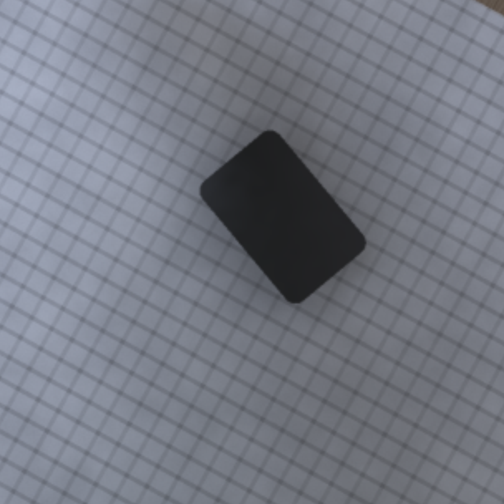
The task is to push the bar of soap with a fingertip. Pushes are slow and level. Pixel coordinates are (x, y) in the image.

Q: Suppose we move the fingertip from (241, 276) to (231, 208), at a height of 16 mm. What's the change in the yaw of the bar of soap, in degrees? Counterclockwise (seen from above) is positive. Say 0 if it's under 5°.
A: -17
